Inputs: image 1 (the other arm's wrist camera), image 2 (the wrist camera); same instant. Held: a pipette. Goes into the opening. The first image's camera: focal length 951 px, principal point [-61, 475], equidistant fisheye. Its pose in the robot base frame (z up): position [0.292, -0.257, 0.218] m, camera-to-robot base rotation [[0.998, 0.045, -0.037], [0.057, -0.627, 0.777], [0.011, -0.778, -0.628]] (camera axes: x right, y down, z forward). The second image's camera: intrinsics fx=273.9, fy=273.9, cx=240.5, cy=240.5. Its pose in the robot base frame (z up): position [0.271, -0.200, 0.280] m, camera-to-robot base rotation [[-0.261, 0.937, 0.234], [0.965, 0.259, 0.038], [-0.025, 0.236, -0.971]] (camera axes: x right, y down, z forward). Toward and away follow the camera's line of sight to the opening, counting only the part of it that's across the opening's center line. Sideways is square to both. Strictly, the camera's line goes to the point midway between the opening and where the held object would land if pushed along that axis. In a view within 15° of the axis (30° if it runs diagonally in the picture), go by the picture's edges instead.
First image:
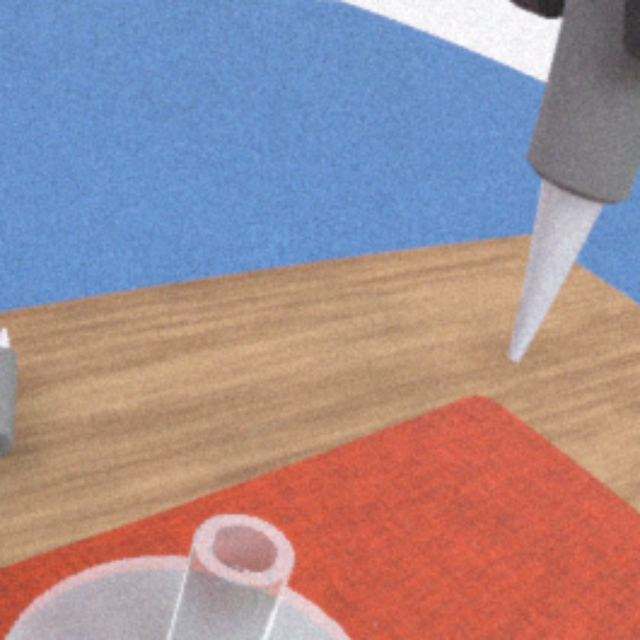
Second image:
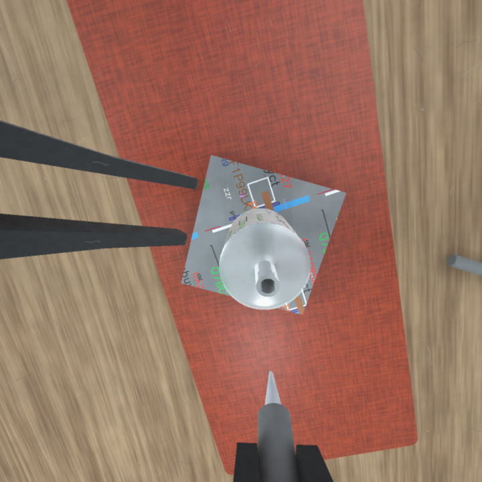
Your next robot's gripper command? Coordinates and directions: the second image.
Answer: Shift the pipette 4.6 mm right and 34.3 mm toward the camera. Then push it straight in.
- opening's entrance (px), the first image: [244, 548]
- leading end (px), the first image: [513, 358]
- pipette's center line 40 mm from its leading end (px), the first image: [612, 54]
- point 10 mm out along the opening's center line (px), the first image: [262, 485]
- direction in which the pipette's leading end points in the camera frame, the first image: [-0.01, 0.76, 0.65]
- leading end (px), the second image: [270, 372]
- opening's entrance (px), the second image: [267, 286]
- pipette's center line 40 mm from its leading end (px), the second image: [276, 453]
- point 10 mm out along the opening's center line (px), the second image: [269, 293]
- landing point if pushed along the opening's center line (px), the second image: [267, 342]
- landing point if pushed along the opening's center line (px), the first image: [454, 507]

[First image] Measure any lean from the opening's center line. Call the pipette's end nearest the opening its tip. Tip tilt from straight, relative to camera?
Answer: 2° away from the camera.

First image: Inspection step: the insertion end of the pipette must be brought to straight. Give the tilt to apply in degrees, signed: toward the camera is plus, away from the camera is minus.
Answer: 2°
